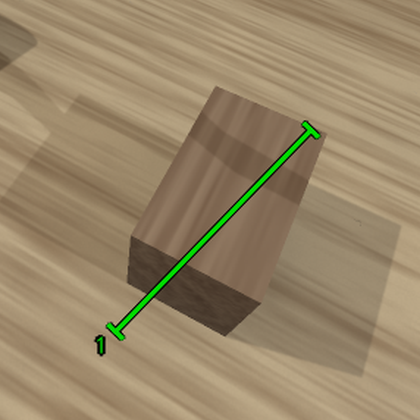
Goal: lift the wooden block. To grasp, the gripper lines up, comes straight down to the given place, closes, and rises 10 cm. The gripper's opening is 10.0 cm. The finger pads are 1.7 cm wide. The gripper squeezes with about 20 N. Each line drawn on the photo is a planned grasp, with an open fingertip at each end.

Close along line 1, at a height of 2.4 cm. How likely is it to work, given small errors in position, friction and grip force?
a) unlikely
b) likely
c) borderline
b
